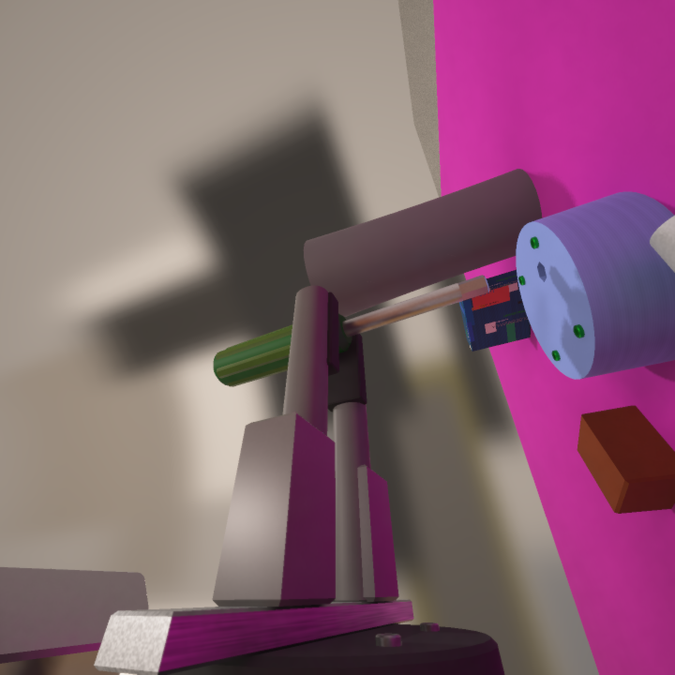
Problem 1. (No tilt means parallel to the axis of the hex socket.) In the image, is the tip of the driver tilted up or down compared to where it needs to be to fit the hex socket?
up
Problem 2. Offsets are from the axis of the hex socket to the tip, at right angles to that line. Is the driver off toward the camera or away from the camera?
toward the camera
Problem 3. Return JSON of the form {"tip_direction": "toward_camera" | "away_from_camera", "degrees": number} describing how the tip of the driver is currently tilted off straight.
{"tip_direction": "toward_camera", "degrees": 3}
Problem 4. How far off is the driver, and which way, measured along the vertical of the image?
1.9 mm toward the top
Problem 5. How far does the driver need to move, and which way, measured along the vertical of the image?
1.9 mm toward the bottom
